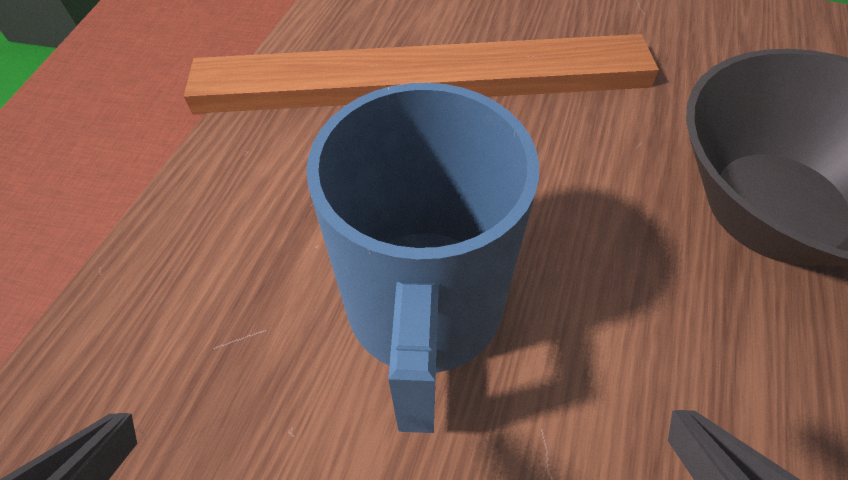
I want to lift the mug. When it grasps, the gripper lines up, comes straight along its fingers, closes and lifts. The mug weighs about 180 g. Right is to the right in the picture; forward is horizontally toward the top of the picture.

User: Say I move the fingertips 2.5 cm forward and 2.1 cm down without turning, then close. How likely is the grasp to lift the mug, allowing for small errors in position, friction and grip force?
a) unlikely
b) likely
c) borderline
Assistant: a

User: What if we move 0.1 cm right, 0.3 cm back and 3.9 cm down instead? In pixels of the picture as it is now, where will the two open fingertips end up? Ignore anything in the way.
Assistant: (204, 479) and (616, 477)

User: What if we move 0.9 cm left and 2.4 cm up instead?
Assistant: (10, 391) and (669, 388)

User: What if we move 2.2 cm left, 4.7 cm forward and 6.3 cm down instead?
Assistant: (197, 334) and (500, 332)
